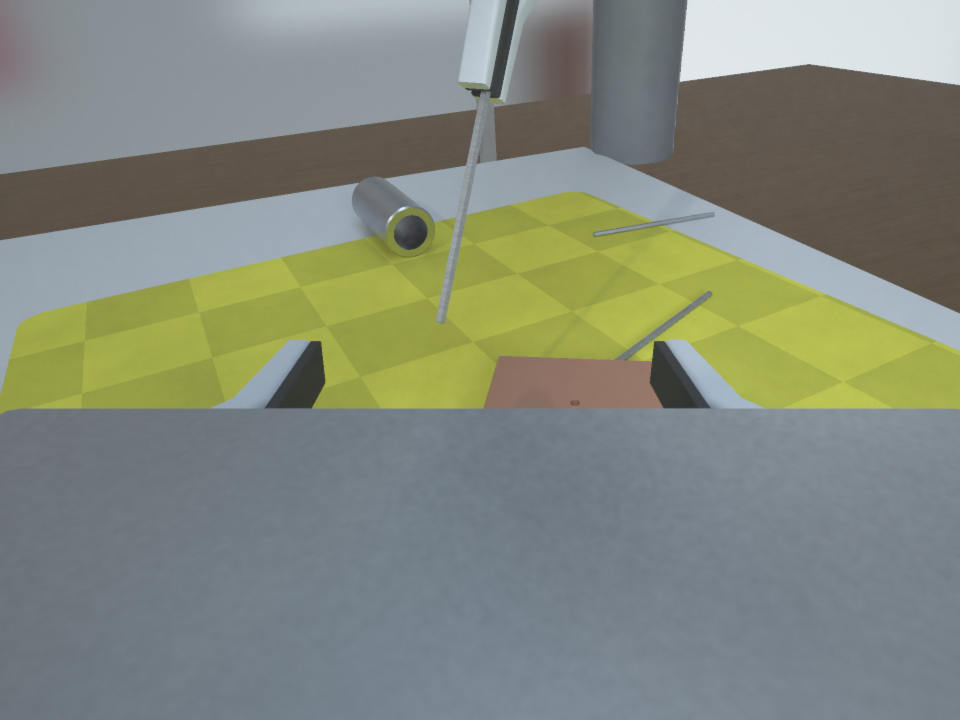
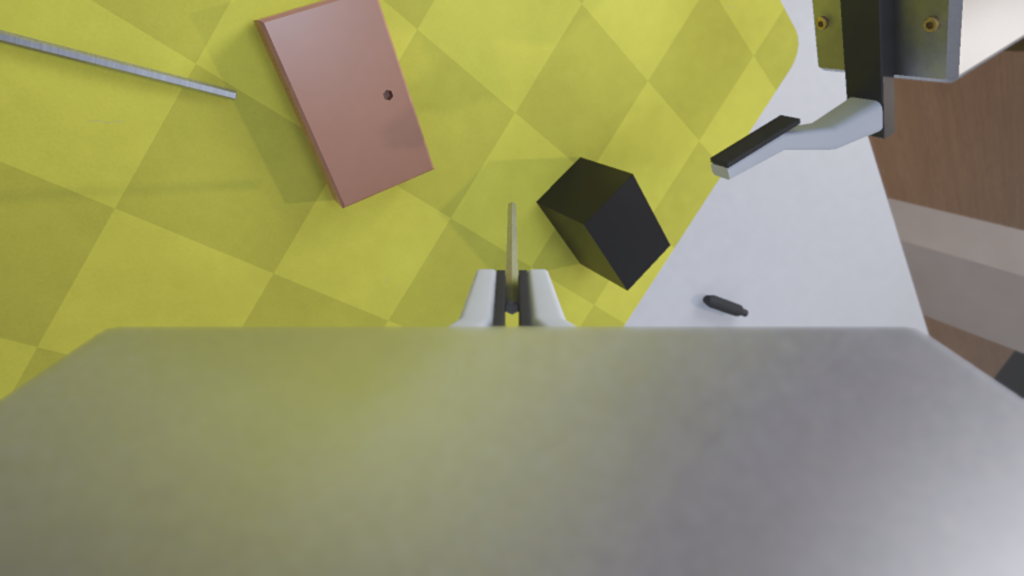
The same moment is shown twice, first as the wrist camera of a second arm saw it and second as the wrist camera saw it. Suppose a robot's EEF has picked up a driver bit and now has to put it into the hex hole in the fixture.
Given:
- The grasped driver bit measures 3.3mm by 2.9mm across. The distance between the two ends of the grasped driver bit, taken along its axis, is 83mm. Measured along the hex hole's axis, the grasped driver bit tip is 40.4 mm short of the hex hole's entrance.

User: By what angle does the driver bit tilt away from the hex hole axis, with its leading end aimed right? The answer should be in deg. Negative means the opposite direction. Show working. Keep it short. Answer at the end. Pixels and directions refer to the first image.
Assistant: Leading end at (440, 323)
50 mm back along its center line: (472, 159)
If it were straight, that would be at (421, 158)
The difference has a component of 44.2 px right
At about 3.52 px/mm, that's 44.2 / 3.52 = 12.6 mm
Its back end leans asin(12.6 / 50) = 15° that way, so its leading end points left
So: -15
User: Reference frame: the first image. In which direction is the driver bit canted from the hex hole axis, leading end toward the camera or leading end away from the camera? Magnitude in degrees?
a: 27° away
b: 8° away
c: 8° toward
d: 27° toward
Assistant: d
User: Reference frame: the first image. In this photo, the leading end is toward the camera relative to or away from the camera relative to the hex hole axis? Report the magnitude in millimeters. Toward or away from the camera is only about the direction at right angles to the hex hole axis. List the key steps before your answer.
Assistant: The first image: leading end at (440, 323), hex hole at (574, 402)
The second image: leading end at (511, 206), hex hole at (388, 95)
Let g be the gap along the axis, d the offset away from the first image's camera, and s the offset to the right in the first image
s ≈ -42.9 mm
In the first image it looks 23.6 mm out along the axis: 0.81 g + 0.58 d + 0.07 s = 23.6
In the second image it looks 48.8 mm out along the axis: 0.32 g - 0.68 d - 0.66 s = 48.8
Solving: g = 40.7 mm, d = -11.0 mm
So: toward, 11.0 mm
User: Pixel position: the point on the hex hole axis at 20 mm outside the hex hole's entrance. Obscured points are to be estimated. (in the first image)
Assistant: (575, 354)
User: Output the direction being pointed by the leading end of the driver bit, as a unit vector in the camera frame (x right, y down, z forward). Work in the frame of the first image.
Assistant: [-0.20, 0.98, 0.09]
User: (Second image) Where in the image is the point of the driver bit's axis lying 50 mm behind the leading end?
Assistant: (511, 254)
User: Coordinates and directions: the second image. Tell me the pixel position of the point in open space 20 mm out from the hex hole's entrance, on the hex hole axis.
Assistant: (407, 101)
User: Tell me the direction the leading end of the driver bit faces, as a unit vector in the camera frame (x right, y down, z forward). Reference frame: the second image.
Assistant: [0.00, -0.40, 0.92]
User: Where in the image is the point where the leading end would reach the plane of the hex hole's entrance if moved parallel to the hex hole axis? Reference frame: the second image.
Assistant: (462, 180)
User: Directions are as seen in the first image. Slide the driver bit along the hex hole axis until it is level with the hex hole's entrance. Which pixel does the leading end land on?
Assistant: (451, 427)
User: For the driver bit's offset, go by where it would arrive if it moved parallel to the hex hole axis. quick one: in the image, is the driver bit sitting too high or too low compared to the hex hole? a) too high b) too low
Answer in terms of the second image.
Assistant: b
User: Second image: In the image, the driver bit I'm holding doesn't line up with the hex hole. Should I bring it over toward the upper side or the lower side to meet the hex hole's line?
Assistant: upper
